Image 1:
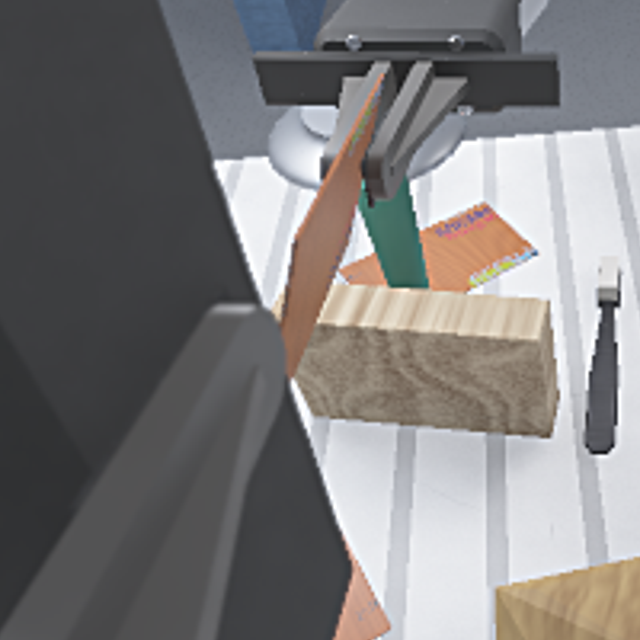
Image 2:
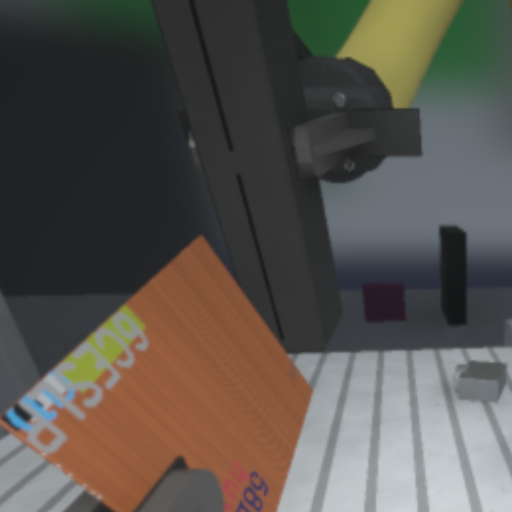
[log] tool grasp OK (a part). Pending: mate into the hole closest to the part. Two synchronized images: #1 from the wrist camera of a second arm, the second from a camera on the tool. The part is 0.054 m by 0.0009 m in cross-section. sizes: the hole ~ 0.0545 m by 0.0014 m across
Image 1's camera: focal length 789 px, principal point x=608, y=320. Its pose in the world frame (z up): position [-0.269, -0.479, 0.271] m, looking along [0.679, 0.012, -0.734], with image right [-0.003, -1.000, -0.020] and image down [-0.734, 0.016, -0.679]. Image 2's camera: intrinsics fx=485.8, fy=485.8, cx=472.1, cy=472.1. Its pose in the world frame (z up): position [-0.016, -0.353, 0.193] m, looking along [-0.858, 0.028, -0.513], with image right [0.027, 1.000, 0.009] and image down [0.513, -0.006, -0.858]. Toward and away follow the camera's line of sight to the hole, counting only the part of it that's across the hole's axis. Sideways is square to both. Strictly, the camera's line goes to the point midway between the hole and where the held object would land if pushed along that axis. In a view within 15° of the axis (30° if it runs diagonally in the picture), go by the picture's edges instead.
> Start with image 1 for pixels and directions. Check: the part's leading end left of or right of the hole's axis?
Left

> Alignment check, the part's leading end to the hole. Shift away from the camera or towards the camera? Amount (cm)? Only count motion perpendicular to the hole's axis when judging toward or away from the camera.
1.06 cm towards

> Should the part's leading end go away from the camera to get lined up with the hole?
No

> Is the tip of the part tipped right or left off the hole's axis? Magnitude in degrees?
1° right

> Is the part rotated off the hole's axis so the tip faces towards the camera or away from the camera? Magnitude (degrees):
4° towards

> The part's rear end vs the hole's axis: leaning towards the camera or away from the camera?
Away

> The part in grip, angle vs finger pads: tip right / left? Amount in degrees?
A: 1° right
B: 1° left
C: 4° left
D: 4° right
D

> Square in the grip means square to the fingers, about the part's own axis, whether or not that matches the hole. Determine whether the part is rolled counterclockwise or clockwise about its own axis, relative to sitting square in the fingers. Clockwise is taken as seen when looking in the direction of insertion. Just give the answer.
Counterclockwise

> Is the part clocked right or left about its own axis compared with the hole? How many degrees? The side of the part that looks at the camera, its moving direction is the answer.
20° right

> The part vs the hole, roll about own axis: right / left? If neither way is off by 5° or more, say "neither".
Right
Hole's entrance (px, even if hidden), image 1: x=246, y=446
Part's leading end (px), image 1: x=276, y=354
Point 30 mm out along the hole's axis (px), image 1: x=303, y=325
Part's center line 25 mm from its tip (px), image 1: x=309, y=283
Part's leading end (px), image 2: x=263, y=322
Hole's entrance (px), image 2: x=262, y=265
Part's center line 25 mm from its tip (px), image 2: x=240, y=362
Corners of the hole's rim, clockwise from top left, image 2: x=236, y=178, x=241, y=177, x=283, y=337, x=280, y=337
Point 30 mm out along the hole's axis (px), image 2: x=231, y=296
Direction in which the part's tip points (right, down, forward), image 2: [-0.08, -0.67, 0.74]
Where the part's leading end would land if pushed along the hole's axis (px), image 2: x=289, y=288
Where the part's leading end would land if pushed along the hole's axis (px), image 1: x=214, y=479

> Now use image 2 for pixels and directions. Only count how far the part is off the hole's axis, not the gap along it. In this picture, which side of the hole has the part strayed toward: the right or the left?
It has strayed toward the right.

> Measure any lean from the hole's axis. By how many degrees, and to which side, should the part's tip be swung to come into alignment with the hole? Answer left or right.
3 degrees, right

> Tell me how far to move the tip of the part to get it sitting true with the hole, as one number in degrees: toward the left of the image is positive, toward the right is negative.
-3°
